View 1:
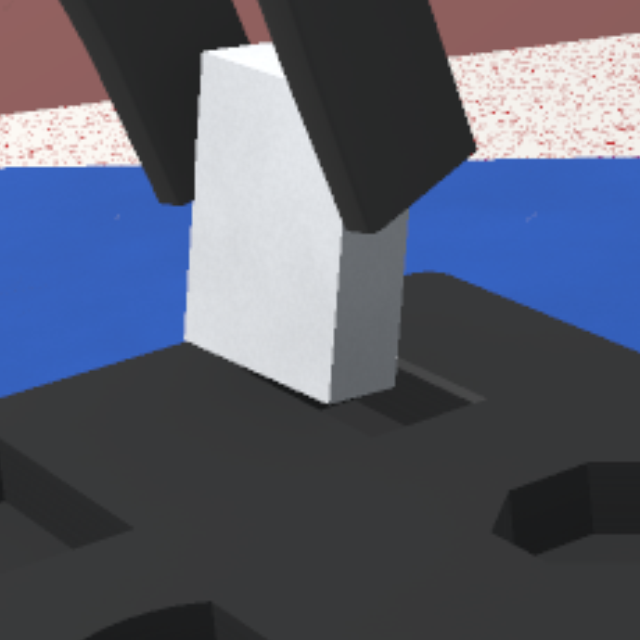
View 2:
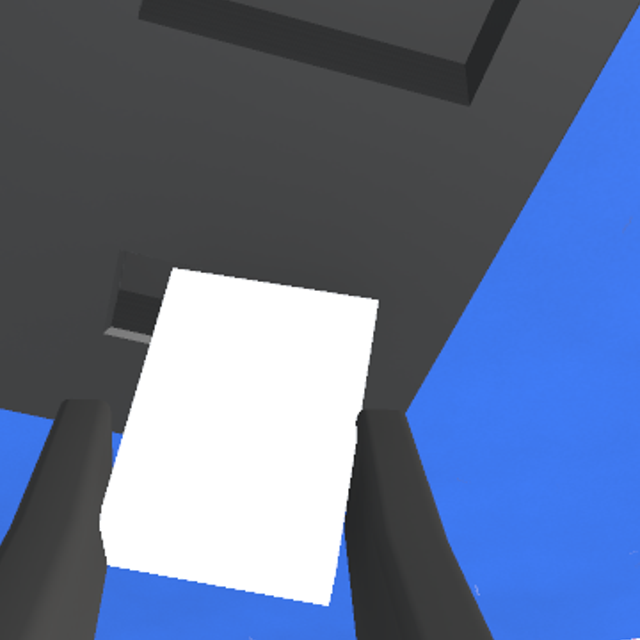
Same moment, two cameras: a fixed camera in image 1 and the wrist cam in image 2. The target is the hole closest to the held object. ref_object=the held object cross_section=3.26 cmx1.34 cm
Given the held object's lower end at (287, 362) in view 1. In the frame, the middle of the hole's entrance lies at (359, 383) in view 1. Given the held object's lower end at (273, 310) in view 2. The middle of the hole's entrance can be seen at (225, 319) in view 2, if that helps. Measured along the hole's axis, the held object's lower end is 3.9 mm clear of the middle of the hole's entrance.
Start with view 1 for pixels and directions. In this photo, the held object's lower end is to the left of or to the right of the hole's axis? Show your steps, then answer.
Leading end at (287, 362), hole at (359, 383)
Gap along the axis ≈ 3.9 mm
Pushed straight in, it lands at (290, 387)
Its miss has a component of 69.3 px left
Scale that way ≈ 6.64 px/mm
Offset = 69.3 / 6.64 = 10.4 mm
So: left
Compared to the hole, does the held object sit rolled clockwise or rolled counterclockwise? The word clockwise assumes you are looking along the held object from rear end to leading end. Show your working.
Across its leading end, its midline runs from (254, 371) to (320, 354)
Matched to the hole, that would run from (249, 368) to (325, 357)
So it's rolled about 12° counterclockwise
So: counterclockwise
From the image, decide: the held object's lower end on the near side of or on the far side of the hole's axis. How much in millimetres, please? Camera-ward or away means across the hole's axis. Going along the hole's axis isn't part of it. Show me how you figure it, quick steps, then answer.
View 1: leading end at (287, 362), hole at (359, 383)
View 2: leading end at (273, 310), hole at (225, 319)
Let g be the gap along the axis, d the offset away from view 1's camera, and s the offset to the right in view 1
s ≈ -10.4 mm
In view 1 it looks 4.2 mm out along the axis: 0.93 g + 0.36 d = 4.2
In view 2 it looks 7.5 mm across the axis (right is positive): 0.81 d - 0.59 s = 7.5
Solving: g = 3.9 mm, d = 1.7 mm
So: 1.7 mm to the far side
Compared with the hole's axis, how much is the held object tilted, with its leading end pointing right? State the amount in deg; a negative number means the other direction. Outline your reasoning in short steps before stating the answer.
Leading end at (287, 362)
30 mm back along its center line: (301, 171)
If it were straight, that would be at (265, 172)
The difference has a component of 36.0 px right
At about 6.76 px/mm, that's 36.0 / 6.76 = 5.3 mm
Its rear end leans asin(5.3 / 30) = 10° that way, so its leading end points left
So: -10
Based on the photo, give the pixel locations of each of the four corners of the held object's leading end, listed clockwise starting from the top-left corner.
(184, 339), (249, 324), (394, 386), (328, 404)
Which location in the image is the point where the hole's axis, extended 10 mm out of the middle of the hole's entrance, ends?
(352, 320)
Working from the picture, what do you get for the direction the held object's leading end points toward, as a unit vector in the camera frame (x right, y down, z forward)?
[-0.08, 0.97, 0.21]
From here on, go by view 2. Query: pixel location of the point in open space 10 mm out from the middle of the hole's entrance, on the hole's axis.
(219, 362)
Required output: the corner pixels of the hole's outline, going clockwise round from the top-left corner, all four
(124, 255), (346, 307), (315, 376), (109, 330)
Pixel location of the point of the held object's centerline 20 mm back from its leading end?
(250, 413)
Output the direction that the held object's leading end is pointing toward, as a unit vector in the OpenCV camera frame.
[0.19, -0.83, 0.52]
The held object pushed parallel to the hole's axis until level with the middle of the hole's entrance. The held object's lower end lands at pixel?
(274, 293)
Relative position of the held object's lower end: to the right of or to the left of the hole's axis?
right
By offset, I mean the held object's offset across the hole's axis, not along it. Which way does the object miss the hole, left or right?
right
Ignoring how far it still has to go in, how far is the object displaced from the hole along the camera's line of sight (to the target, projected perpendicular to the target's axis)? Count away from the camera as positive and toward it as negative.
-7.2 mm
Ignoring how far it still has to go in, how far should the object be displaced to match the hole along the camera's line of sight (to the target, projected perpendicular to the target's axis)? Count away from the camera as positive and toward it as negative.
+7.2 mm
